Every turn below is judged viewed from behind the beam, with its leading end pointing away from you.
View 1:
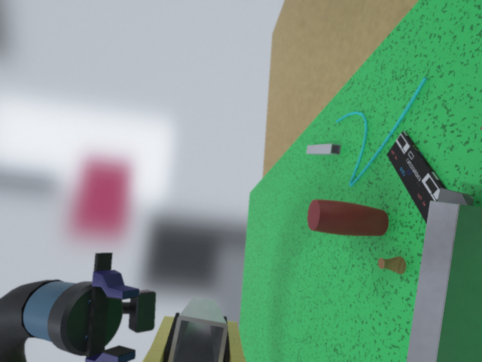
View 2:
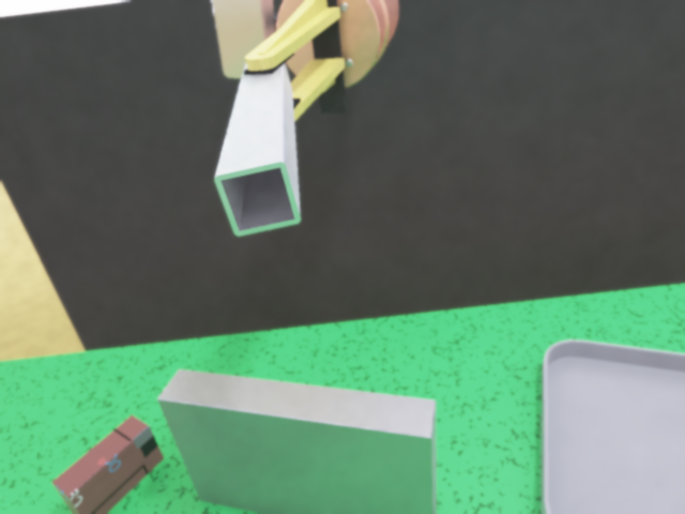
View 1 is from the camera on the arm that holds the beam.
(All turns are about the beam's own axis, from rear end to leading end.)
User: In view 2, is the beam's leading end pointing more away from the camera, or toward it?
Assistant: toward
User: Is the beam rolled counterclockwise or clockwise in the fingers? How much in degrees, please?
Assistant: clockwise, 5 degrees
